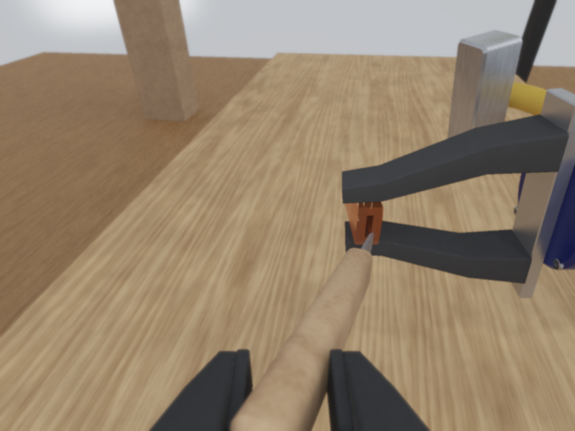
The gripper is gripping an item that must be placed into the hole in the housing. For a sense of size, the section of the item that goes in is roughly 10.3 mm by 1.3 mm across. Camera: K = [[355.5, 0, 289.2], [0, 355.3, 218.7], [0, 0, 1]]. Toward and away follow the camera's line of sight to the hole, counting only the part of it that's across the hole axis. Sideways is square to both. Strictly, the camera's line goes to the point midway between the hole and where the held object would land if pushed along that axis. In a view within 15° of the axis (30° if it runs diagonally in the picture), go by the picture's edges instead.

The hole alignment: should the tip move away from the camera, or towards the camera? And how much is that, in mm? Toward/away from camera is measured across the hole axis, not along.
towards, 2 mm
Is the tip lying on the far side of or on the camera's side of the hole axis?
far side
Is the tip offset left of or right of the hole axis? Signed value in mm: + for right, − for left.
-1
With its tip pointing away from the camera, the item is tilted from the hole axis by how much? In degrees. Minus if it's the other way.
25.3
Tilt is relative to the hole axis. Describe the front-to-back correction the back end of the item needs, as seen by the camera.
Leaning away from the camera
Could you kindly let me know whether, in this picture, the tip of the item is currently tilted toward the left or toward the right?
The tip is tilted toward the right.
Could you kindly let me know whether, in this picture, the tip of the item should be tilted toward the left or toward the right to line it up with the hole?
The tip should be tilted toward the left.
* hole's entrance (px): [368, 226]
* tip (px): [372, 240]
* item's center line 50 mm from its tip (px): [348, 286]
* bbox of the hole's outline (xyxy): [364, 215, 373, 237]
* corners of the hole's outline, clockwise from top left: [367, 215], [373, 215], [370, 237], [364, 237]
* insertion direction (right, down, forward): [0.00, -0.55, 0.83]
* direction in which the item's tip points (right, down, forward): [0.36, -0.23, 0.91]
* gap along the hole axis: 8 mm
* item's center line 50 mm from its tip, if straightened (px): [402, 334]
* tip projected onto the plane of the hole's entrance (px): [368, 230]
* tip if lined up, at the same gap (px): [372, 236]
